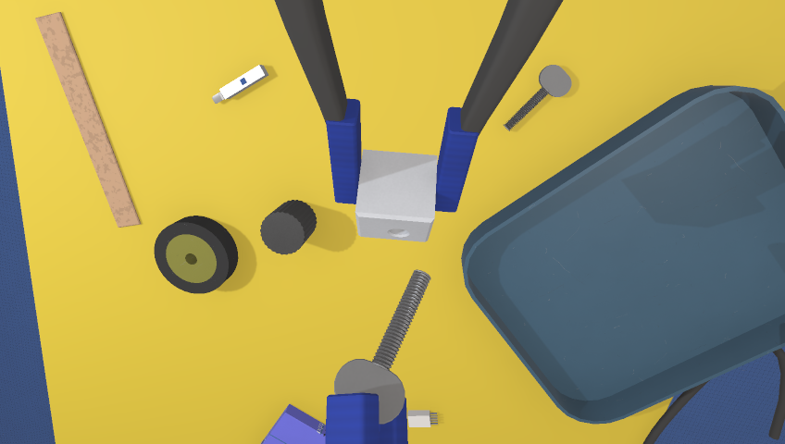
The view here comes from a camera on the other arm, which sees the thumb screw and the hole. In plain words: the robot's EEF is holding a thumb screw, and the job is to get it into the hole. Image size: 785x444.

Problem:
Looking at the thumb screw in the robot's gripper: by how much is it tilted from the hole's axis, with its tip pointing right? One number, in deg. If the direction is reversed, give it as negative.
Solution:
+20
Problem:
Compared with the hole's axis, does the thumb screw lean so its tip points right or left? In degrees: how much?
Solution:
Right, 20°
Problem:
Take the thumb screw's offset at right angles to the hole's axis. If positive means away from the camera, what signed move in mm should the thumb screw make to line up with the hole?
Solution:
+8.7 mm
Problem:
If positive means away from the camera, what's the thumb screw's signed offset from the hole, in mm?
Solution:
-8.7 mm
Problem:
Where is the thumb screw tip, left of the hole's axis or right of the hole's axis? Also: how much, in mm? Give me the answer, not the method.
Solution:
Right, 8.7 mm
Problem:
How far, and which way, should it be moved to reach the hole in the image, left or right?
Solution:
8.7 mm left
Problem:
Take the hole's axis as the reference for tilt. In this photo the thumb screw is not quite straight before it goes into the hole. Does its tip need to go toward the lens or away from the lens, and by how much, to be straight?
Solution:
Toward the lens, 7°
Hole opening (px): [398, 233]
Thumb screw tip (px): [422, 274]
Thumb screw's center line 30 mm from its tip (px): [380, 366]
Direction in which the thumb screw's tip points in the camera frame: [0.42, -0.79, 0.44]
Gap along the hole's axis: 16.5 mm
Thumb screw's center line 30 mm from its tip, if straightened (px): [417, 377]
